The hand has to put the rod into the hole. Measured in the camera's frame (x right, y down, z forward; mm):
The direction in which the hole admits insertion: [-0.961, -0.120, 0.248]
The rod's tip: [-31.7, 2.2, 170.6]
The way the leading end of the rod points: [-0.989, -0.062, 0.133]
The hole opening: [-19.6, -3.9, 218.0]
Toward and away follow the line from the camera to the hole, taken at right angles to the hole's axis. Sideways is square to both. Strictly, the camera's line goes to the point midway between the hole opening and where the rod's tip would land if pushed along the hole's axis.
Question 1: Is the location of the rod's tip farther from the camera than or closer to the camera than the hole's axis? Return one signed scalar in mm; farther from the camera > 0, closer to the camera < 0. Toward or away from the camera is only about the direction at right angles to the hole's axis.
-48.6
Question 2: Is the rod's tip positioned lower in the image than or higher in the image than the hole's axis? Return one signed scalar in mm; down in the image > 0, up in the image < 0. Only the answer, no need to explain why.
8.2
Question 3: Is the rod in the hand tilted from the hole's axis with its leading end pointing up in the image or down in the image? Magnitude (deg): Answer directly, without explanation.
Down, 4°
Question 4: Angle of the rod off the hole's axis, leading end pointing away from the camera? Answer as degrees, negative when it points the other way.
-7
